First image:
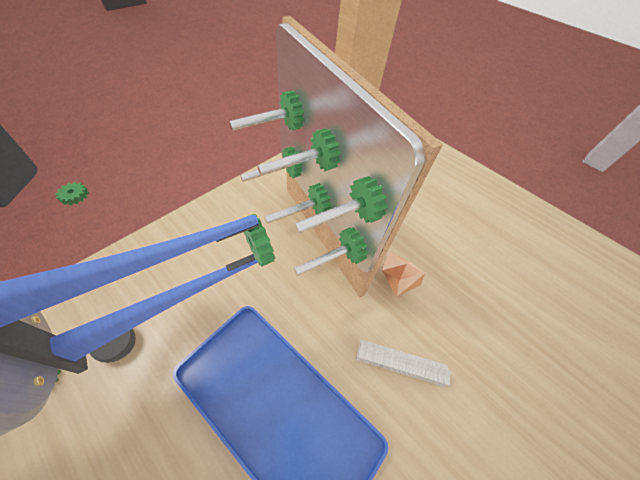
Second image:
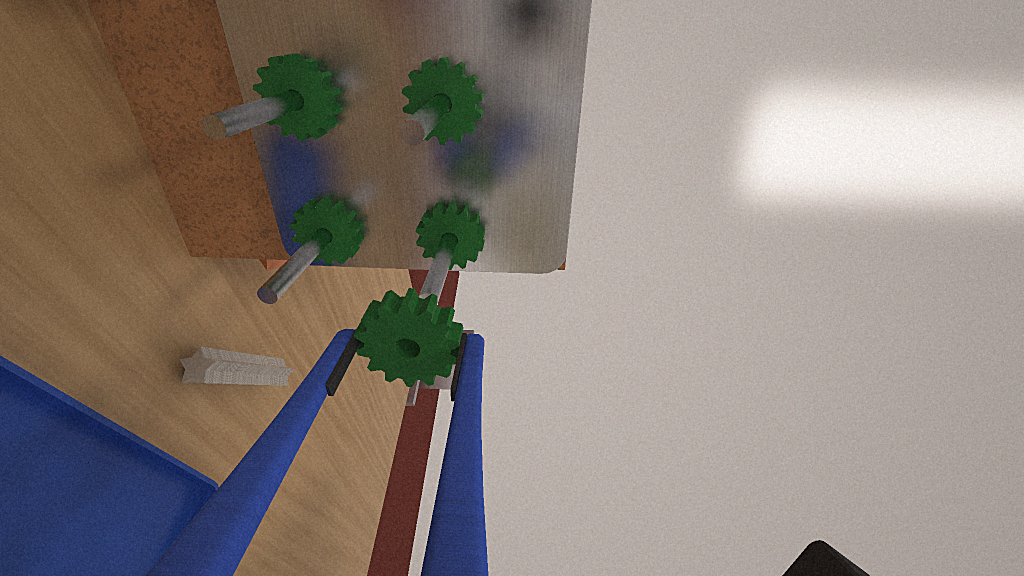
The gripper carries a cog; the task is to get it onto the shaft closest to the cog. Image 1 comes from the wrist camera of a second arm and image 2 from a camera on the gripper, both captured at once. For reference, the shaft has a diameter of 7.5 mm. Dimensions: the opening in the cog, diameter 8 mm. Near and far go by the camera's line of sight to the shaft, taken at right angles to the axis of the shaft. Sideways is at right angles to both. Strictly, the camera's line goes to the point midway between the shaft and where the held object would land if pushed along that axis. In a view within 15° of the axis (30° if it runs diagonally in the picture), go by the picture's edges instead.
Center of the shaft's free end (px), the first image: [296, 228]
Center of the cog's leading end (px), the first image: [264, 237]
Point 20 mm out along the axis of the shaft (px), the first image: [268, 240]
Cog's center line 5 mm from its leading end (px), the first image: [256, 240]
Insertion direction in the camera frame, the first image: [0.86, -0.37, 0.34]
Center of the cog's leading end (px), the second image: [413, 330]
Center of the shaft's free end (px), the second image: [427, 301]
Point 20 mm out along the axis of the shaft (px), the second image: [415, 335]
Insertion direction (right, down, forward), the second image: [0.04, -0.52, 0.86]
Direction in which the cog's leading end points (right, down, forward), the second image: [0.05, -0.53, 0.85]
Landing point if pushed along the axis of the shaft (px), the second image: [426, 295]
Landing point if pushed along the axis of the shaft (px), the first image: [294, 225]
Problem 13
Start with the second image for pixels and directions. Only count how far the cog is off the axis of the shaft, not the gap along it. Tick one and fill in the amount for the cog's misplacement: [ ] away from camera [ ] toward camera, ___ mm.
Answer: Toward camera, 3 mm
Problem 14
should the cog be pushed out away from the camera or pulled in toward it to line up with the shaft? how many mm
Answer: pushed out away from the camera, 3 mm
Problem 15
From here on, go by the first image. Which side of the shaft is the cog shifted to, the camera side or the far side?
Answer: The far side, 2 mm.
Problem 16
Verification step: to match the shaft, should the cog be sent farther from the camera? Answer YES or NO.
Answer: NO
